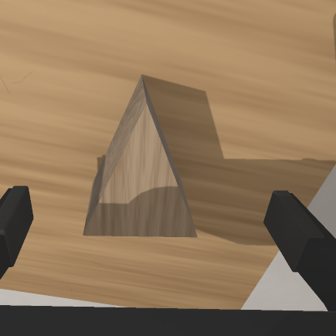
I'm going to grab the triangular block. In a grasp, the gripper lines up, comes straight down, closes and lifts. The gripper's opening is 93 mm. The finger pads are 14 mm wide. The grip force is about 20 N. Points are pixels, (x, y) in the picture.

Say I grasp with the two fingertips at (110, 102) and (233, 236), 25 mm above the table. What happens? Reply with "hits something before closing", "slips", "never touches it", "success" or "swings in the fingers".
success
